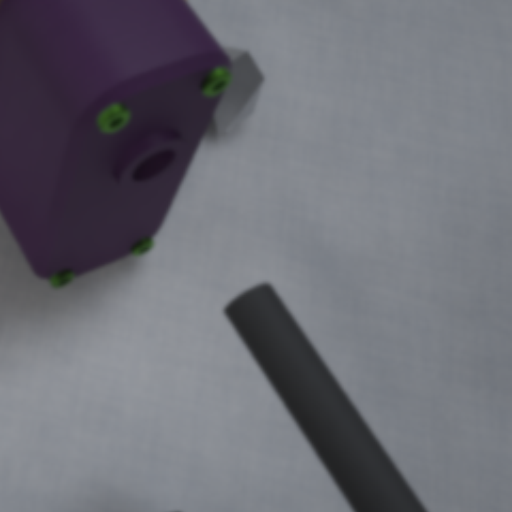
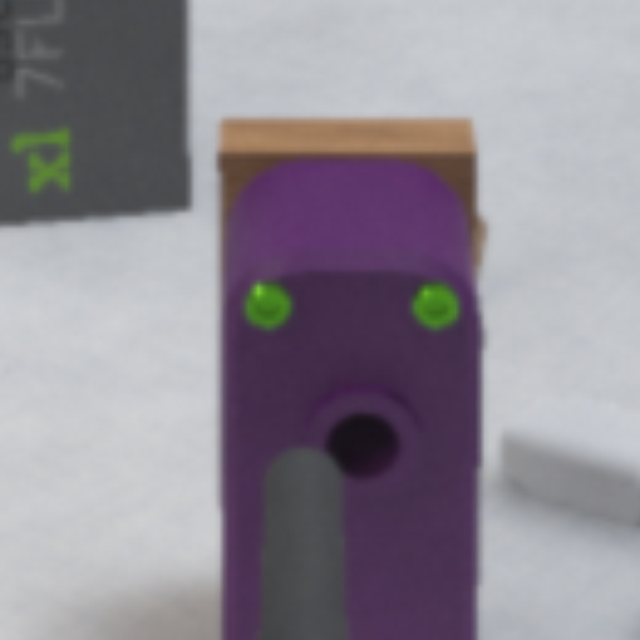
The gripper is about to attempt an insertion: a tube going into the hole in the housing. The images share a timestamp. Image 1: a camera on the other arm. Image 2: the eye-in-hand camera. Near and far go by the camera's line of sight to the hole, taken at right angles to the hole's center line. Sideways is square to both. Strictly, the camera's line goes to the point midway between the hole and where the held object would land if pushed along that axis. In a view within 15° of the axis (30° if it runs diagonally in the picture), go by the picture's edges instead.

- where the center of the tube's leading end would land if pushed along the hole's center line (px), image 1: (135, 132)
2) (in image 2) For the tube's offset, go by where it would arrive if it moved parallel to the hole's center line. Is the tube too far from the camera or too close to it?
Too close to the camera, by 13 mm.
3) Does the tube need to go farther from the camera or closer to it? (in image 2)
Farther from the camera, by 13 mm.
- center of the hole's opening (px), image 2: (363, 446)
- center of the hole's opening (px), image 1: (153, 165)
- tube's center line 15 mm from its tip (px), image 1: (309, 392)
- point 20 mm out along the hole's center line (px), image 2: (367, 542)
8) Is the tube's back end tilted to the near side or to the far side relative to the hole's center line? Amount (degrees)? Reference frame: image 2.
0.0°
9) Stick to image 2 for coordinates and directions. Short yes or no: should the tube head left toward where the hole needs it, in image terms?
No
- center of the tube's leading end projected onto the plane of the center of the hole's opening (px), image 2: (302, 340)
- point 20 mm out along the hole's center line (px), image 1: (219, 263)
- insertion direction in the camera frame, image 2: [0.00, -0.26, 0.96]
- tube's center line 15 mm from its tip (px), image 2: (302, 566)
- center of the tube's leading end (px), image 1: (246, 298)
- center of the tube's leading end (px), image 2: (302, 482)
